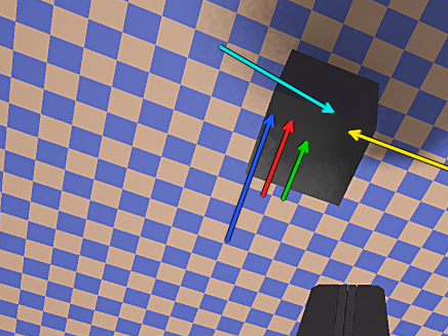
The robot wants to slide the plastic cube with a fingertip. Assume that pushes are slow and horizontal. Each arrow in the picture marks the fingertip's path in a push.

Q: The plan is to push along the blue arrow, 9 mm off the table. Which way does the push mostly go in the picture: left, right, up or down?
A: up

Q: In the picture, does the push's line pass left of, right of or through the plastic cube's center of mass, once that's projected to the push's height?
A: Left of it

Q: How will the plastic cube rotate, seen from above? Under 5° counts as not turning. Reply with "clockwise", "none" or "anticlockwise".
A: clockwise
